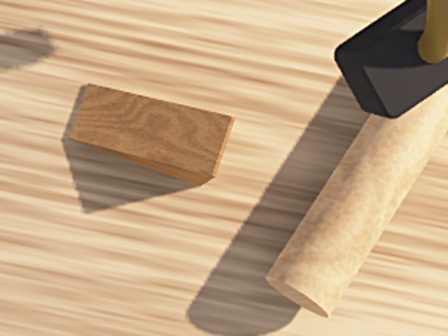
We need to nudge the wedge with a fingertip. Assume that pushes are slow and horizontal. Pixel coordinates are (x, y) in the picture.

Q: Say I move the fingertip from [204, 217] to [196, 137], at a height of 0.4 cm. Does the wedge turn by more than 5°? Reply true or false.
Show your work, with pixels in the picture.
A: In the picture, it goes mostly up.
The center of mass is at [167, 137]. Projected to the push's height, it's at [164, 140].
The push's line passes right of the center of mass.
Pushing up, right of the center of mass, turns it counterclockwise.
Answer: true
